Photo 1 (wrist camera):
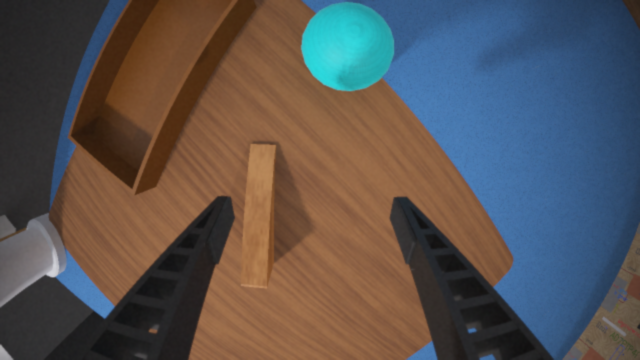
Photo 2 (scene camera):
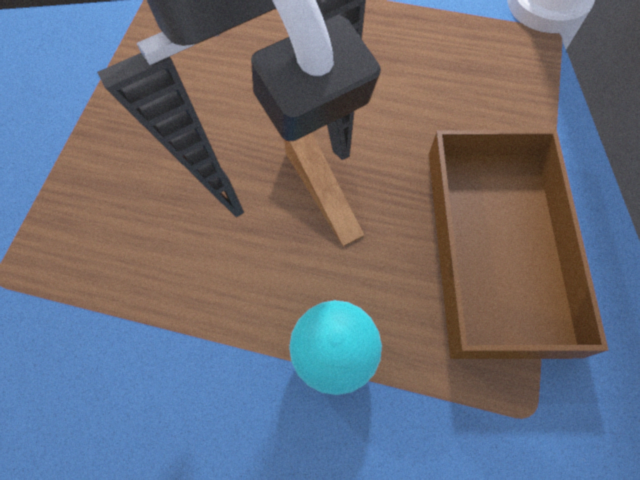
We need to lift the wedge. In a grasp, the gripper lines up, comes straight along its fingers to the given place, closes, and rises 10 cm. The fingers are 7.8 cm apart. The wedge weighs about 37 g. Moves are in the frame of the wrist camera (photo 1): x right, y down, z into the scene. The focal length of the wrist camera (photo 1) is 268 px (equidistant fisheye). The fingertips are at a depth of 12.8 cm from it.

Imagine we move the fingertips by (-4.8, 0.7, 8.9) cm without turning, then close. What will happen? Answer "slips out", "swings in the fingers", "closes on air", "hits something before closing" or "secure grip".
secure grip

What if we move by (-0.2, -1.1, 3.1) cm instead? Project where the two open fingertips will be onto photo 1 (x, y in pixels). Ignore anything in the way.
(245, 184) and (374, 185)

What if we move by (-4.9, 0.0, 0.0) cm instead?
(152, 204) and (291, 208)
